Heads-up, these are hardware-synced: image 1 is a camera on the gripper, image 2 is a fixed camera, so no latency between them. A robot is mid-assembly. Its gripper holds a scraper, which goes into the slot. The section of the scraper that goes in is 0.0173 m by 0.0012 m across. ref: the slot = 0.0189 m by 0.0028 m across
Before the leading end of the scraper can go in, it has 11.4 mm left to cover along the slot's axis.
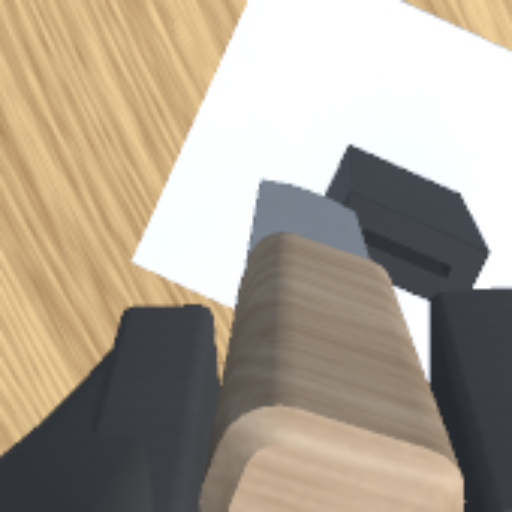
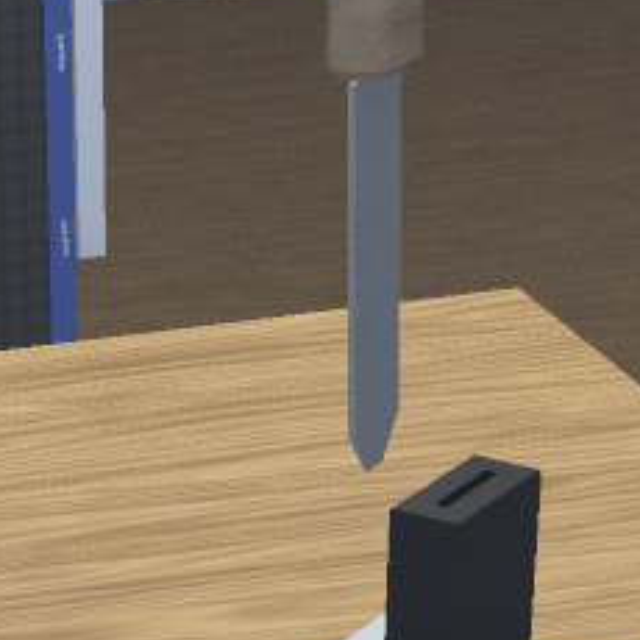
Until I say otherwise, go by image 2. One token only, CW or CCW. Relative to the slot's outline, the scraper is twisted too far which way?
CCW
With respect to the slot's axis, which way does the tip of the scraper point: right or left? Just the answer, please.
right
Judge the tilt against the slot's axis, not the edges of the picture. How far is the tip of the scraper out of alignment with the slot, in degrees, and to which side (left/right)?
1.8 degrees, right
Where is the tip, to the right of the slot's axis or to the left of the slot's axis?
left
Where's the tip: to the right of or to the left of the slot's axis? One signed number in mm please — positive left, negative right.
+16.4
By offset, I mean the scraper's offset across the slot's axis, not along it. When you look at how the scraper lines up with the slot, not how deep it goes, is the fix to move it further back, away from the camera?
Yes
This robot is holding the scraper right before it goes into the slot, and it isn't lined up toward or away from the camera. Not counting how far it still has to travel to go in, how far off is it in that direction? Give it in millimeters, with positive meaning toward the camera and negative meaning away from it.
+17.6 mm
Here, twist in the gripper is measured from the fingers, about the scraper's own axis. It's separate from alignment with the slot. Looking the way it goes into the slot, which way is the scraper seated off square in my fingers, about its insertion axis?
Clockwise
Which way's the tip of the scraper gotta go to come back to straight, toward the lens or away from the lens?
Away
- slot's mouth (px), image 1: (405, 253)
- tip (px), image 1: (306, 191)
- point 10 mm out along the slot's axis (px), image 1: (408, 267)
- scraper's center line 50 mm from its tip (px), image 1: (311, 253)
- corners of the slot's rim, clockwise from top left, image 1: (364, 228), (452, 266), (446, 278), (358, 240)
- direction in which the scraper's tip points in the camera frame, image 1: [0.02, 0.01, 1.00]
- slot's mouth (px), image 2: (466, 488)
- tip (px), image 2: (373, 465)
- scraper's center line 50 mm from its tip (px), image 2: (374, 184)
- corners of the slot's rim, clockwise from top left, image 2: (433, 504), (485, 469), (499, 472), (447, 507)
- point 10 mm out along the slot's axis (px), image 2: (469, 437)
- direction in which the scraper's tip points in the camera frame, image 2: [0.08, 0.90, 0.42]
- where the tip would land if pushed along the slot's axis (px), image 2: (371, 525)
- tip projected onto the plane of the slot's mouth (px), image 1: (308, 178)
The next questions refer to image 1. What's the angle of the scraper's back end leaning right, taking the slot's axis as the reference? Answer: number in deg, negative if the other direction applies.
+2.7
